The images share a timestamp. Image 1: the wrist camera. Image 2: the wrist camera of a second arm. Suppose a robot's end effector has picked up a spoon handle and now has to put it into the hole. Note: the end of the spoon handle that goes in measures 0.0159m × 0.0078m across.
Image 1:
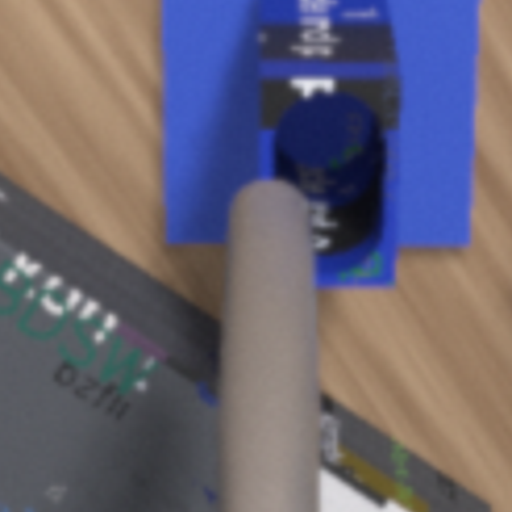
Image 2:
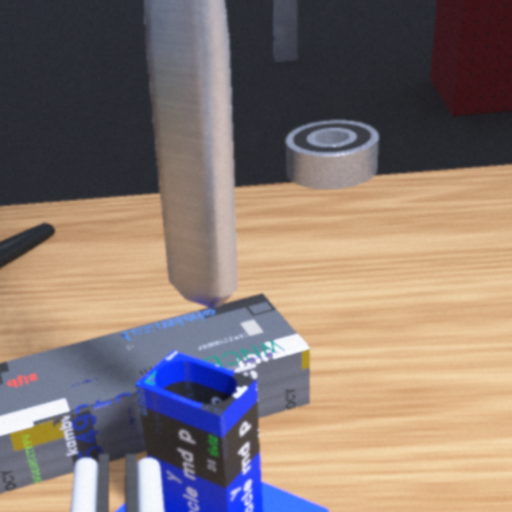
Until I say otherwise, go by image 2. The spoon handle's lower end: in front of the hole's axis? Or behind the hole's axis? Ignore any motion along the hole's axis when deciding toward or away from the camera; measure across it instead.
Behind
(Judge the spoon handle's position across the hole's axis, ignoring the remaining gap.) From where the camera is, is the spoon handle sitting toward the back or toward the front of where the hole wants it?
back
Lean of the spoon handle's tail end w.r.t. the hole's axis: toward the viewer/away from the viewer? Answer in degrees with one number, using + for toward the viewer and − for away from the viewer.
1
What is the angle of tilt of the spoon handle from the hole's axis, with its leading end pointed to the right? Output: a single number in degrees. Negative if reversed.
-1
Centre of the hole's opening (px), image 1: [328, 184]
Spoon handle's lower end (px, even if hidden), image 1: [270, 247]
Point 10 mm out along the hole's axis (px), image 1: [331, 217]
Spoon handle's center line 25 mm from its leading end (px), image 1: [269, 341]
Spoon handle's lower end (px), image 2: [203, 298]
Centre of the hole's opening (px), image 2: [195, 381]
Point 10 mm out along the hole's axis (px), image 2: [191, 344]
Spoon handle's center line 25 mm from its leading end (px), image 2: [196, 189]
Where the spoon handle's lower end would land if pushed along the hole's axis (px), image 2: [210, 366]
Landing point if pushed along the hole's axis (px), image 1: [270, 185]
